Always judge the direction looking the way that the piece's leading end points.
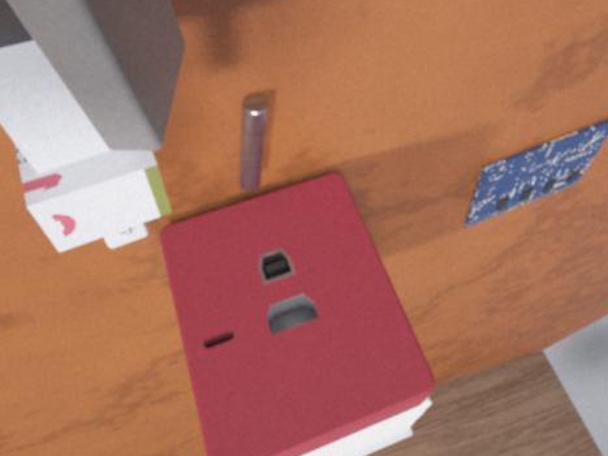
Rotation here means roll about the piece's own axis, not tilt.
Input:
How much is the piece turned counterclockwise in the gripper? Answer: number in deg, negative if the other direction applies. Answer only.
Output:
+27.8
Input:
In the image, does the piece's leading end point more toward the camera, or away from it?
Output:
Away
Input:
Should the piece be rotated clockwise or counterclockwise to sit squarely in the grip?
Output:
Clockwise
